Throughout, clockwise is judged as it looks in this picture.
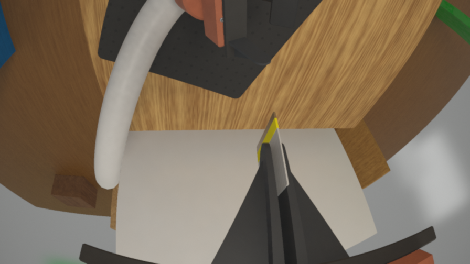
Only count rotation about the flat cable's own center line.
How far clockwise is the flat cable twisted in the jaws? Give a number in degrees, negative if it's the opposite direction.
12
